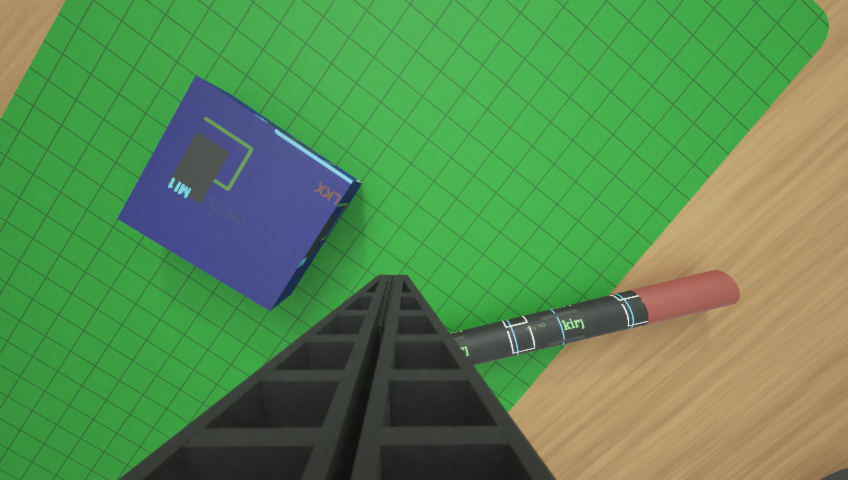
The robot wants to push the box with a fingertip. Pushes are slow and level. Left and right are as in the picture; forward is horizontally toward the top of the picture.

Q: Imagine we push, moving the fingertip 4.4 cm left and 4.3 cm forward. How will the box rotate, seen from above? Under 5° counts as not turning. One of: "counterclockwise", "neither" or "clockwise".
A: counterclockwise
